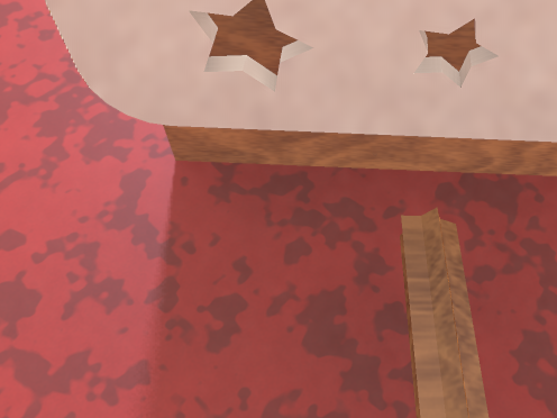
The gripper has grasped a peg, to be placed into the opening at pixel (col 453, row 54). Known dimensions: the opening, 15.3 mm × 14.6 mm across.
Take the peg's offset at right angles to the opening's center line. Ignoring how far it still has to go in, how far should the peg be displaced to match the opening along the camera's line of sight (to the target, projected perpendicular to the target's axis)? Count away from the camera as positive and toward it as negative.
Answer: -35.0 mm
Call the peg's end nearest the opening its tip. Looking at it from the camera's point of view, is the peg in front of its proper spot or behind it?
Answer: behind
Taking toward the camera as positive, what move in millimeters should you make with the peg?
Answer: 35.0 mm
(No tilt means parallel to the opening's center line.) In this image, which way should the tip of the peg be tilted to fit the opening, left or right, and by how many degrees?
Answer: Right, 4 degrees
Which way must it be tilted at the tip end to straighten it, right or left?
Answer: right
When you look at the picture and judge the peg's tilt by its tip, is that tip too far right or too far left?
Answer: The tip is too far left.
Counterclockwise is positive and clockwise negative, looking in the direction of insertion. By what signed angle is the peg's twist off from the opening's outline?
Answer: +2°
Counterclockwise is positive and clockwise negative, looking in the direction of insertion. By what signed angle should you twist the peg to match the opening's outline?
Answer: -2°
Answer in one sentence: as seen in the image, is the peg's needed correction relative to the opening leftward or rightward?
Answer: Its needed correction is rightward.
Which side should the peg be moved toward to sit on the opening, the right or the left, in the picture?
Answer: right
